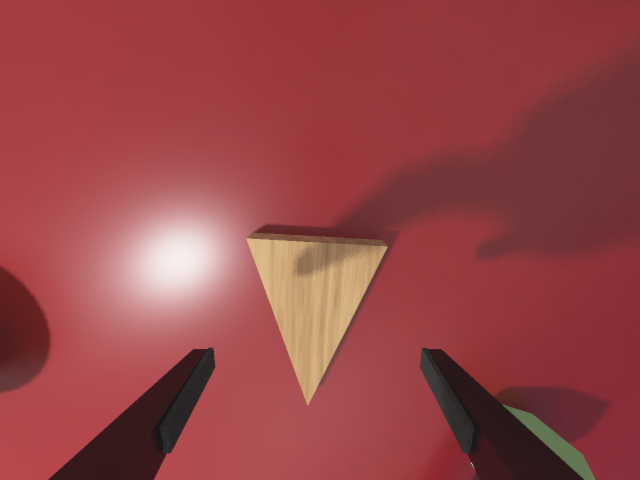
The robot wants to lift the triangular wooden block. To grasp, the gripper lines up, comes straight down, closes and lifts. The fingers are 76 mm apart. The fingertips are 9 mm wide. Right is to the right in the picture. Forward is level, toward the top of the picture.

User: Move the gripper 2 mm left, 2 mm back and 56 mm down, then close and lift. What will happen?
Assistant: It's held firmly, and lifts cleanly.

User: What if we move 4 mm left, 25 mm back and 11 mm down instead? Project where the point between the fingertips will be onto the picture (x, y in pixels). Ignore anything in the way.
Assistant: [308, 390]

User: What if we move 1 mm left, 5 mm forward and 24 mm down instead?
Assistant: [316, 312]
